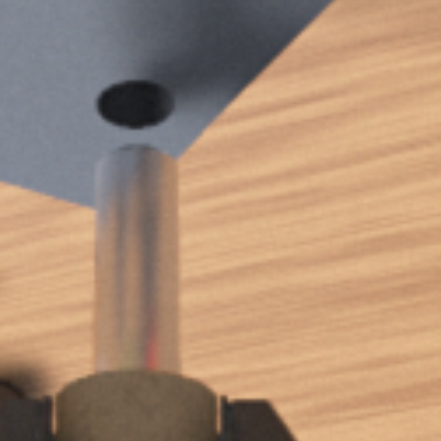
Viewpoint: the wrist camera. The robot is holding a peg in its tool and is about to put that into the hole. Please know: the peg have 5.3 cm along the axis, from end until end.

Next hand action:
Swing the peg's back end 4.0 degrees nearer to the camera, pivoting on its leading end. Shift the peg 0.3 cm further from the camera. Then guide it straight in.

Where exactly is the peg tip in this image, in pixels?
(137, 161)

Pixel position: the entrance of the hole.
(135, 105)

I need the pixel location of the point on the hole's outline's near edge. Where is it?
(135, 80)

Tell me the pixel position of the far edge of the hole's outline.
(135, 129)

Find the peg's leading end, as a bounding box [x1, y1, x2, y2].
[106, 144, 168, 176]

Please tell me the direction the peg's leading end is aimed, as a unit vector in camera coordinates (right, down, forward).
[0.00, -0.91, 0.43]

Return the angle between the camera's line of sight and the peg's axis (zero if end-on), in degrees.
58.2 degrees

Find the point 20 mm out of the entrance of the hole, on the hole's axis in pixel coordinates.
(135, 230)

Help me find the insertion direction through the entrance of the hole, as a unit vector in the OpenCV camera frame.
[-0.01, -0.87, 0.49]

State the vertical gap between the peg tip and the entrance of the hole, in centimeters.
1.1 cm
